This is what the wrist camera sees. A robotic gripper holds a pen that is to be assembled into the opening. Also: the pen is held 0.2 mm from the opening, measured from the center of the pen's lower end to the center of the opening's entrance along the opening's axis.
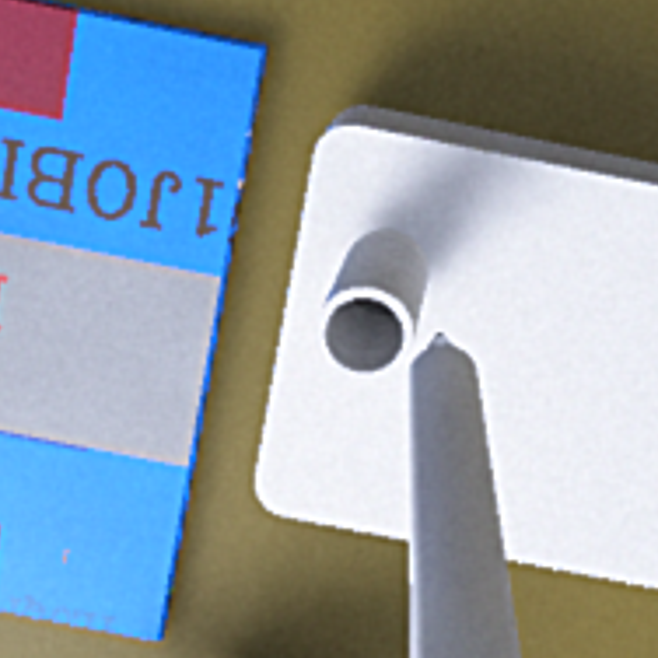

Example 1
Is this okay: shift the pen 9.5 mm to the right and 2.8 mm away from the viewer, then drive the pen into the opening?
Not yet. That move goes the wrong way. Tilt the pen's back end 6° to the left, pivoting on its leading end. Shift the pen 9.5 mm to the left and 2.8 mm away from the viewer. Then push it straight in.
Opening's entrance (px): [364, 335]
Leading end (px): [439, 334]
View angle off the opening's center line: 23°
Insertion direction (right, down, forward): [0.01, -0.16, 0.99]
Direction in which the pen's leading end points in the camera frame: [-0.10, -0.15, 0.98]
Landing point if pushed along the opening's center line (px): [439, 334]
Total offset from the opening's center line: 9.9 mm
